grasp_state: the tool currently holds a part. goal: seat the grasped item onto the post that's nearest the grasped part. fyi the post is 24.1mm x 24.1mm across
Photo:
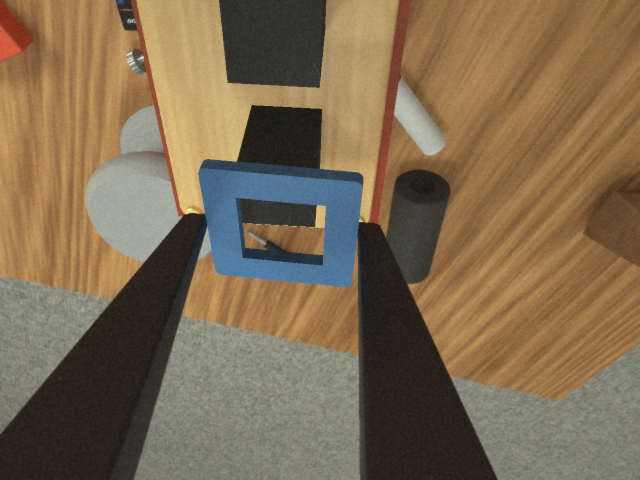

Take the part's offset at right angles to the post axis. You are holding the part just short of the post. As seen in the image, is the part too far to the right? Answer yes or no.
Yes
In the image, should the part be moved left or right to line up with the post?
Left
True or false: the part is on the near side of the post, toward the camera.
False
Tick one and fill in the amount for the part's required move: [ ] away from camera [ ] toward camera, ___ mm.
Toward camera, 3 mm
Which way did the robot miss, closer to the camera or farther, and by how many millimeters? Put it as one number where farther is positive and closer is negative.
+3 mm
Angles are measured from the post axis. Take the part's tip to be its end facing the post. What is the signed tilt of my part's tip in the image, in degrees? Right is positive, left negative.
3°
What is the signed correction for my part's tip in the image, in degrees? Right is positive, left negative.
-3°
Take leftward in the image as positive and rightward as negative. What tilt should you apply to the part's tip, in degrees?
3°
